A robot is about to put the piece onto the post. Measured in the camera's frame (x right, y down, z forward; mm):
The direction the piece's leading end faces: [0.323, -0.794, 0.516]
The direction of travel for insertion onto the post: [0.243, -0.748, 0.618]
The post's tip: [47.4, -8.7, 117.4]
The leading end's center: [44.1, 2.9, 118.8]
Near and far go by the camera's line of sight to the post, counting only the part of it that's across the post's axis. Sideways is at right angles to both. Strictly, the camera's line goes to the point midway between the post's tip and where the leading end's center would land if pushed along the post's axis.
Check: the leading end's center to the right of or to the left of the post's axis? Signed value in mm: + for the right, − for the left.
-3.5
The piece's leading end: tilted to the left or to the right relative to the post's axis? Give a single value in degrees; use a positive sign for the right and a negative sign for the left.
6
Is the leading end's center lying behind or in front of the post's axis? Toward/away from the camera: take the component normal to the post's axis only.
behind
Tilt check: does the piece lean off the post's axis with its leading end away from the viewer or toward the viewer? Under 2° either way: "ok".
toward
